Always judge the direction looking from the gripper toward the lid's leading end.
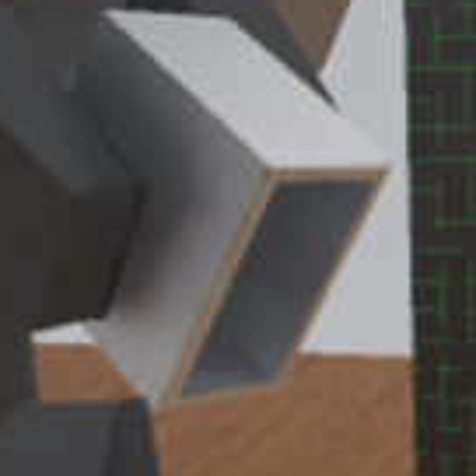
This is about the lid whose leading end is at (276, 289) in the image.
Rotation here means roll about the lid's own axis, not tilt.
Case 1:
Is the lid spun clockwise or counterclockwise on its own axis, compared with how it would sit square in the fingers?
Counterclockwise
